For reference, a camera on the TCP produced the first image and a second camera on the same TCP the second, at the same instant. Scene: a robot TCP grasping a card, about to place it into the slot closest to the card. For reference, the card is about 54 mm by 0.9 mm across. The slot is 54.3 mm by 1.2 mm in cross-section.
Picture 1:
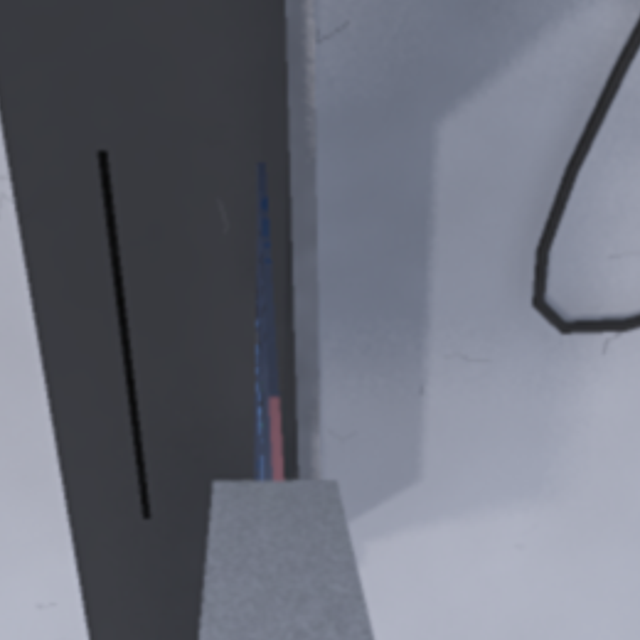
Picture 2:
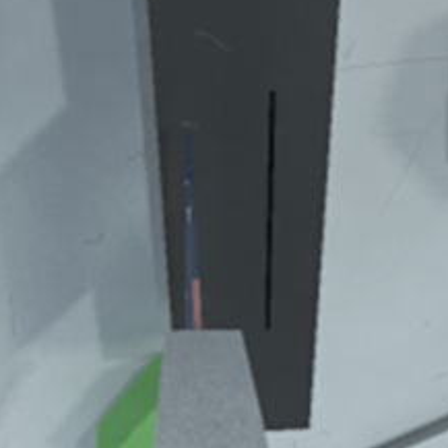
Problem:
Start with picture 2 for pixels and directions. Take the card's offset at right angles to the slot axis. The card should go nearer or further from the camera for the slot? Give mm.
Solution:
Nearer, 1.2 mm.
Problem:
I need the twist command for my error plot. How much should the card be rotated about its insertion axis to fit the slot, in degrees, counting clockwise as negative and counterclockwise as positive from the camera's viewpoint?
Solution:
3°
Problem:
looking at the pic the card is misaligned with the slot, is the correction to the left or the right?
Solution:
to the right
